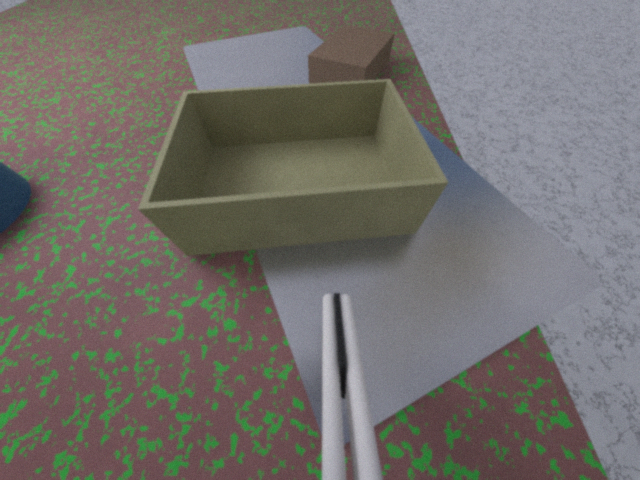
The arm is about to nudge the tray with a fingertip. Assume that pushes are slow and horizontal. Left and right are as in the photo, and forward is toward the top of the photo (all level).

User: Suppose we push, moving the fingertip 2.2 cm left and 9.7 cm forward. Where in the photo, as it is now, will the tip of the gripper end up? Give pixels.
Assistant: (299, 168)

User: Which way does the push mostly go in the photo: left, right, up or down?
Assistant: up

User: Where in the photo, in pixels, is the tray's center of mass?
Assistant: (297, 168)

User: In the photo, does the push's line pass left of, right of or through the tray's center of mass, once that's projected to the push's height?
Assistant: Through it

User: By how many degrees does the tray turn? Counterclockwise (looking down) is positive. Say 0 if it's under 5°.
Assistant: 0
